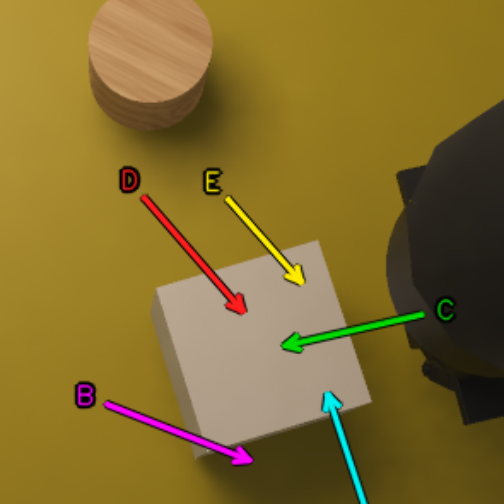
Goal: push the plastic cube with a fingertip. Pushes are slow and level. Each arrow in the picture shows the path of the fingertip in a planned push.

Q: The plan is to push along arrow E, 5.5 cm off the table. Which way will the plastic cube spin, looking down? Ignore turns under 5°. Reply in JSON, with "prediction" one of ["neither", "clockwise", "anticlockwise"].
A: {"prediction": "clockwise"}
